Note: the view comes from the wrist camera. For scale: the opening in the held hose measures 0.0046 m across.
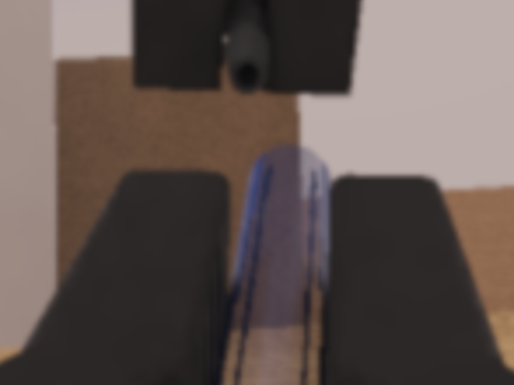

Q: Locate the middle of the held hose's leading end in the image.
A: (290, 183)

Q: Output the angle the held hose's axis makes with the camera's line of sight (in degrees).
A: 23

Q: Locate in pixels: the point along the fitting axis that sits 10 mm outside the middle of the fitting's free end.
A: (250, 119)

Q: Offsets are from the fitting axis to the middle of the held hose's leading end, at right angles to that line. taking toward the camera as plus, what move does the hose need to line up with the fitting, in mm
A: +9.5 mm

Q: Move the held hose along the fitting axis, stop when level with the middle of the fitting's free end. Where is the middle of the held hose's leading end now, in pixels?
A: (290, 181)

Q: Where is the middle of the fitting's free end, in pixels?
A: (247, 75)

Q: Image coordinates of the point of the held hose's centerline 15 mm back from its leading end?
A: (281, 268)

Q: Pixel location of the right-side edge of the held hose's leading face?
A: (331, 180)

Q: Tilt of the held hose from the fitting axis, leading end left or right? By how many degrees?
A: 5 deg right

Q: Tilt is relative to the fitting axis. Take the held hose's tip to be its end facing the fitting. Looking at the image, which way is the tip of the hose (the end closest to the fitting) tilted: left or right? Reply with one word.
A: right

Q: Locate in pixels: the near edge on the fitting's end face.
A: (246, 56)

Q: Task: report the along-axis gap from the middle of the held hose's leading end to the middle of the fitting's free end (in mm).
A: 0.4
